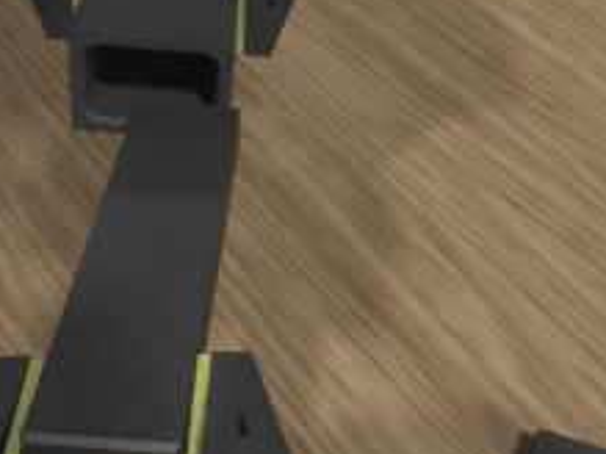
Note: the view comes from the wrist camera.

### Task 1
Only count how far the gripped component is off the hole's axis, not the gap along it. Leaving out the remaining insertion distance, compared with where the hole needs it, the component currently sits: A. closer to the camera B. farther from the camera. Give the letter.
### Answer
B
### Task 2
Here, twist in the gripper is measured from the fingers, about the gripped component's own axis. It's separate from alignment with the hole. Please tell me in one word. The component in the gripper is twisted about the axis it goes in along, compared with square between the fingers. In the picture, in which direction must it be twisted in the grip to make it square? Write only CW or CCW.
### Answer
CCW
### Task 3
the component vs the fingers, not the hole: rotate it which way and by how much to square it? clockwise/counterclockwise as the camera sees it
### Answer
counterclockwise, 5°
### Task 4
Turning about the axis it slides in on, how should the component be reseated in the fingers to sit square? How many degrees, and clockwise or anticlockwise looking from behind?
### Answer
5 degrees anticlockwise
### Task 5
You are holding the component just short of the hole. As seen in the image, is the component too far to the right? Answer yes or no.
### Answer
Yes
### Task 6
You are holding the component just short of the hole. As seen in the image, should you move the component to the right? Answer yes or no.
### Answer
No
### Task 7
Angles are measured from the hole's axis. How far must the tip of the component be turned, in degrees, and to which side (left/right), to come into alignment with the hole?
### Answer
3 degrees, left
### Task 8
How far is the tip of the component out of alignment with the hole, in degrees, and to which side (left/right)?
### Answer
3 degrees, right
